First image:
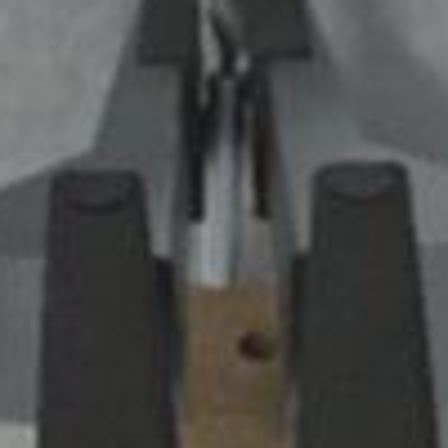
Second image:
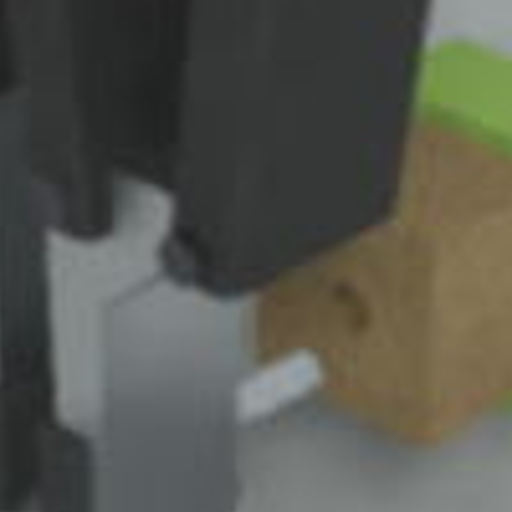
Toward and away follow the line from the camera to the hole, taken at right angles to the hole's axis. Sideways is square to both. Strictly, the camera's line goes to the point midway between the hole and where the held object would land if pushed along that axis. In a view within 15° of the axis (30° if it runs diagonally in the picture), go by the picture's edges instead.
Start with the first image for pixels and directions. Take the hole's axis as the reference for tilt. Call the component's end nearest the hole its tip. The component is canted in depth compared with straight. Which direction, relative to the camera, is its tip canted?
Toward the camera
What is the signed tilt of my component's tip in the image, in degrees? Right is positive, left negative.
-4°
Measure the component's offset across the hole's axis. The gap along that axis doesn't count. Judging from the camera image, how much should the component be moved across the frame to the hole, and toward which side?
5 mm toward the right
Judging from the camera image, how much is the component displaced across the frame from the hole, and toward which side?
5 mm toward the left
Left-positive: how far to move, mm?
-5 mm
